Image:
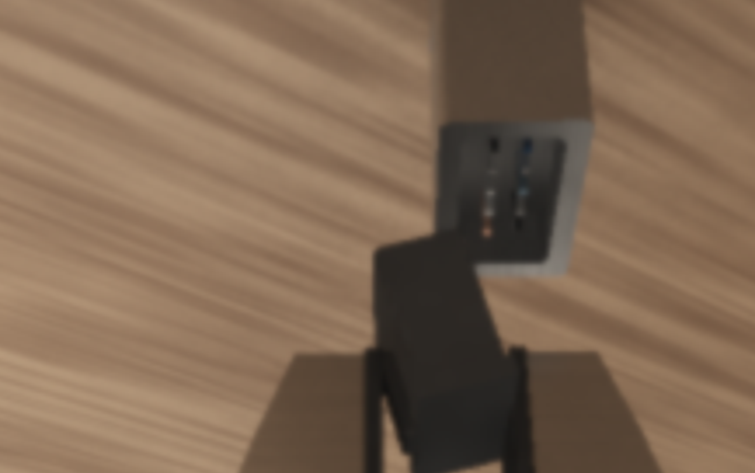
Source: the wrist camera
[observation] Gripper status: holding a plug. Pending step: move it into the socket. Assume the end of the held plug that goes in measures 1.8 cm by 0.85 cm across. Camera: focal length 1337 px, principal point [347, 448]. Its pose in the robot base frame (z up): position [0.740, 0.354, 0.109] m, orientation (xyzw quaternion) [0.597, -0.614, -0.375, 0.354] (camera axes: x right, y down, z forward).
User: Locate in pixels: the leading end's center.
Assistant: [414, 286]
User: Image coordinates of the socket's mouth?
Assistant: [507, 205]
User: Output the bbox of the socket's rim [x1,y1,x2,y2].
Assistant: [454, 137, 568, 265]
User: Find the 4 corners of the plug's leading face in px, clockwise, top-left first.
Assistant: [371, 246], [461, 224], [452, 320], [372, 340]
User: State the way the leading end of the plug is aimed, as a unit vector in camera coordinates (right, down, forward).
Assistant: [-0.26, -0.88, 0.39]
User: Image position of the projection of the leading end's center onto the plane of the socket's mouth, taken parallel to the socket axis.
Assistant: [414, 251]
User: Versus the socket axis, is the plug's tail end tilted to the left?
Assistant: no
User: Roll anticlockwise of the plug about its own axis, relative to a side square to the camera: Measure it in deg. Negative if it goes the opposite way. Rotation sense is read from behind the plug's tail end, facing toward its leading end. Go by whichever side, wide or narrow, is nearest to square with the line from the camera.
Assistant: -10
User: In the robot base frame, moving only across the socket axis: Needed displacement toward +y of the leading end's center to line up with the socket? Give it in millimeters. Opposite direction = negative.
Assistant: -8.6
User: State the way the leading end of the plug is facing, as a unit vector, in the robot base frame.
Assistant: [0.08, 0.27, -0.96]
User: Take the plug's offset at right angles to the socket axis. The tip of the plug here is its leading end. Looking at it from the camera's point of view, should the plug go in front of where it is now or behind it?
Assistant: front
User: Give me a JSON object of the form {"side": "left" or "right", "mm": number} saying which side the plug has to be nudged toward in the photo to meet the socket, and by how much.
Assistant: {"side": "right", "mm": 9.0}
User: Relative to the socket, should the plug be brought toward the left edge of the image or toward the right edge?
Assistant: It should be brought toward the right edge.
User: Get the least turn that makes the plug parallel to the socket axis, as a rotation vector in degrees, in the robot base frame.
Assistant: [-16, 5, 0]
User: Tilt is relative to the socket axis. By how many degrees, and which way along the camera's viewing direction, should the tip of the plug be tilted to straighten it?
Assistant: 6° away from the camera
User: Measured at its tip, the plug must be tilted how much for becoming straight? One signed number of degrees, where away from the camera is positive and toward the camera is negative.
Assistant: +6°
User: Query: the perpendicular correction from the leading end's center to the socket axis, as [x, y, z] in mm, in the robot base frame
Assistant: [7.1, -8.6, 0.0]
